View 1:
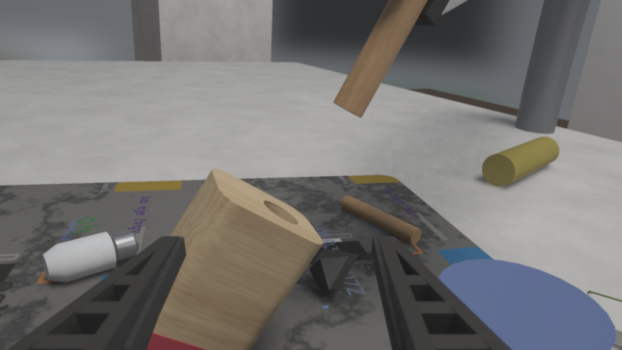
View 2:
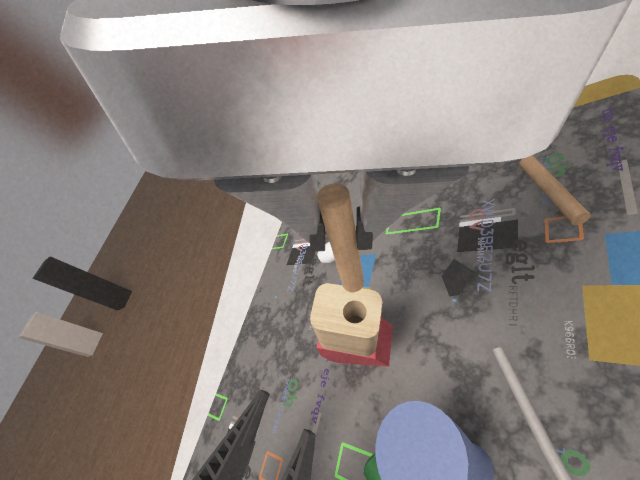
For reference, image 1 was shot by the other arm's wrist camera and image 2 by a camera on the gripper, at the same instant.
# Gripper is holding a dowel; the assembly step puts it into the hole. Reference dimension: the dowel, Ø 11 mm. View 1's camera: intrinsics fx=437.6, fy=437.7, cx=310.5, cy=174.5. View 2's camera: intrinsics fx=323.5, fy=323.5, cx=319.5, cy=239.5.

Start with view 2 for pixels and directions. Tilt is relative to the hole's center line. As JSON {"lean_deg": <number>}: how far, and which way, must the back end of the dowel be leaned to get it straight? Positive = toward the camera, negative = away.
{"lean_deg": 1.8}
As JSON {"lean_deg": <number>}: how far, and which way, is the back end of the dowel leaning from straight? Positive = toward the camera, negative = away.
{"lean_deg": -1.8}
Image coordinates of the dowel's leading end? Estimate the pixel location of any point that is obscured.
(352, 282)
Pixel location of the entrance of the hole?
(354, 311)
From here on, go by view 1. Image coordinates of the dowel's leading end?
(347, 110)
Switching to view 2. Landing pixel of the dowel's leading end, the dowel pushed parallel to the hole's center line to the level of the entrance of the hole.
(354, 310)
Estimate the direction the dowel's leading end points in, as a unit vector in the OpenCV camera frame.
[0.18, 0.54, 0.82]
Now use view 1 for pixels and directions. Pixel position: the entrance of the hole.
(281, 212)
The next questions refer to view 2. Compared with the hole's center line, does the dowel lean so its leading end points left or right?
Right
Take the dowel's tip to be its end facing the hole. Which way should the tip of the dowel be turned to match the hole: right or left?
Left
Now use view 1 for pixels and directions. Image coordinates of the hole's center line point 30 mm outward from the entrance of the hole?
(328, 140)
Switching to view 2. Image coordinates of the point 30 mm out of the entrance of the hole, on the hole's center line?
(353, 292)
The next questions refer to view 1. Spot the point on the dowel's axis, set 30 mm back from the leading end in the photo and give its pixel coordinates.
(391, 29)
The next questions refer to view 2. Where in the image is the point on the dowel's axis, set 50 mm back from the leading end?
(339, 223)
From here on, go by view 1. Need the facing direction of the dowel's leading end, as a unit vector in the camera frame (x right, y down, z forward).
[-0.48, 0.87, 0.14]
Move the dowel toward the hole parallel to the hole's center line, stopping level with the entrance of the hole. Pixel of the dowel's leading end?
(280, 211)
